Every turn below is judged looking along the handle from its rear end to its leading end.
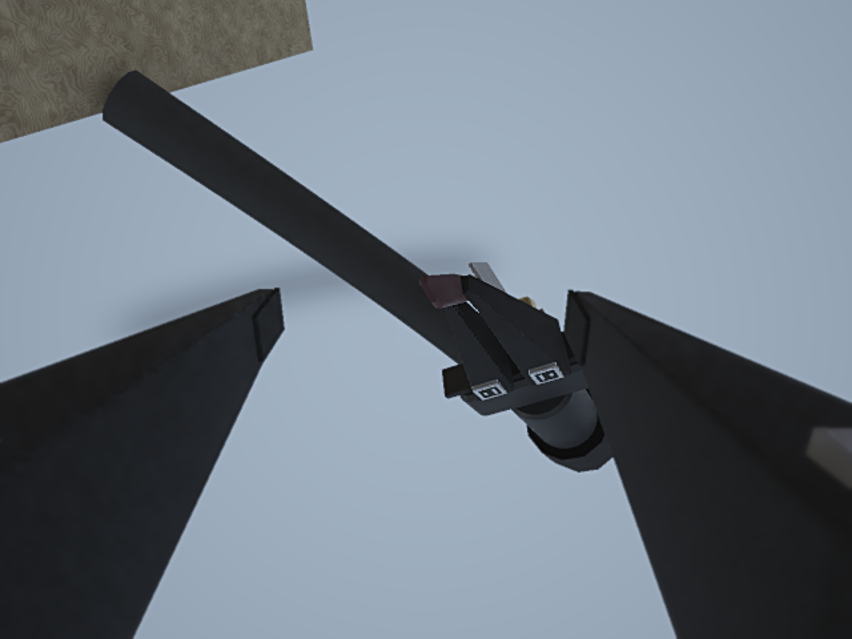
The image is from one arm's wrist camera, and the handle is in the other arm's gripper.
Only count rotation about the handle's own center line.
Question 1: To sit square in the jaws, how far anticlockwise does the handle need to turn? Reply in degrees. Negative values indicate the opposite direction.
14
